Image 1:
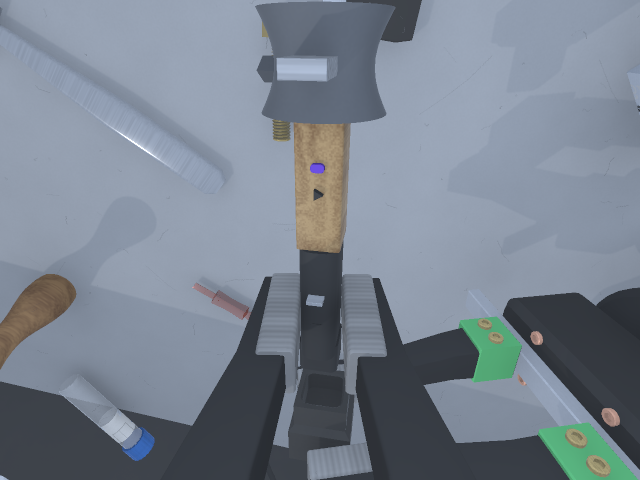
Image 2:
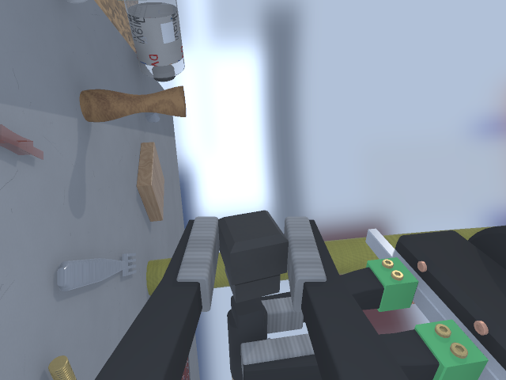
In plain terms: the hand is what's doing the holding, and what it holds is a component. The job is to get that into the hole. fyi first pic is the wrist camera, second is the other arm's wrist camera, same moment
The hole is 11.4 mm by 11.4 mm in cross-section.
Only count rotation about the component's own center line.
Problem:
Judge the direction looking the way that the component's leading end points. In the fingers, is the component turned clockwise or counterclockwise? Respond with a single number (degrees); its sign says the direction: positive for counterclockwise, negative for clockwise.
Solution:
-10
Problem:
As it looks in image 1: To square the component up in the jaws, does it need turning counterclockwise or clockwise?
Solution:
Counterclockwise
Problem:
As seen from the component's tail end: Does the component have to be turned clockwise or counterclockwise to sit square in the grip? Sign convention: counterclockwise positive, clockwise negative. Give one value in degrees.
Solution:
10
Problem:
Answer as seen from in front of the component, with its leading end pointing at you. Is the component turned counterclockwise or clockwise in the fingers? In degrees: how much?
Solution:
10° counterclockwise
